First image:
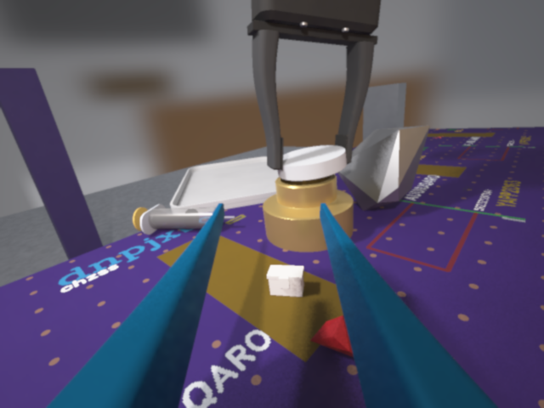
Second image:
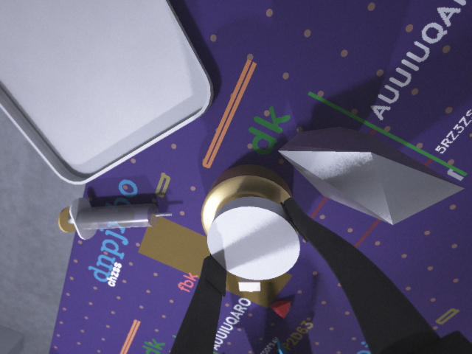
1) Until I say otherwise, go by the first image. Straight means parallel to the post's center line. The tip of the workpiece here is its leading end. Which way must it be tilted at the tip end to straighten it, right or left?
left
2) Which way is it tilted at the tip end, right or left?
right
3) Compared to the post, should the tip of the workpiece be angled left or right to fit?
Left.
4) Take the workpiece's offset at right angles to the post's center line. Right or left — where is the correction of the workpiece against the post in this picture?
Left
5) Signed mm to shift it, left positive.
6 mm
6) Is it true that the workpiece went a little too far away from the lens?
Yes
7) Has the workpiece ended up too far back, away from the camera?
Yes
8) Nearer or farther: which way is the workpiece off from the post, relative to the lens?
Farther
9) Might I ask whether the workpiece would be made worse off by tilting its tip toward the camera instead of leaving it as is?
No
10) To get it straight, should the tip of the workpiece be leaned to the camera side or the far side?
Lean it 2.9° to the camera side.
